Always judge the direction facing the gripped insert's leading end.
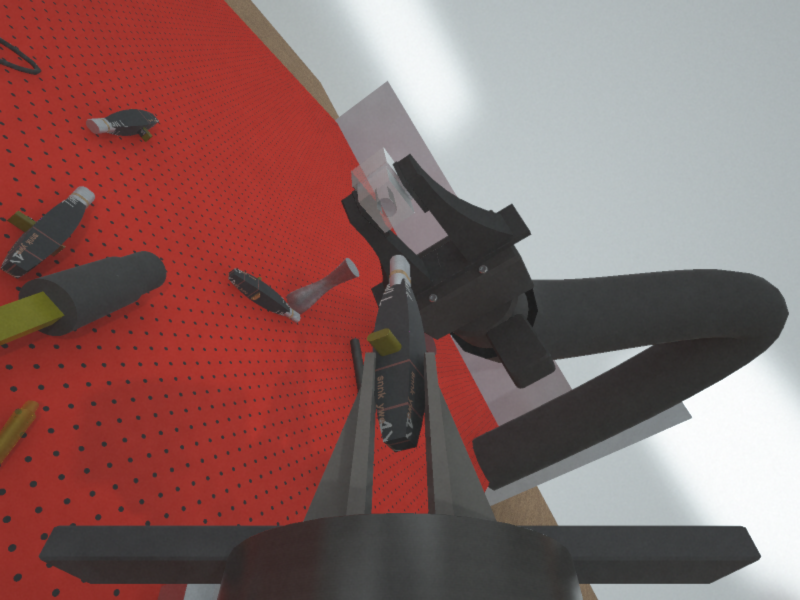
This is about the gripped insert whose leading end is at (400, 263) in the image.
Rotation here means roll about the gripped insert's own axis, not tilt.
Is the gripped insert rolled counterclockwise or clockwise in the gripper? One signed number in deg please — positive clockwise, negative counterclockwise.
26.8
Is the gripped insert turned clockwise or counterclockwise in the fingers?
Clockwise
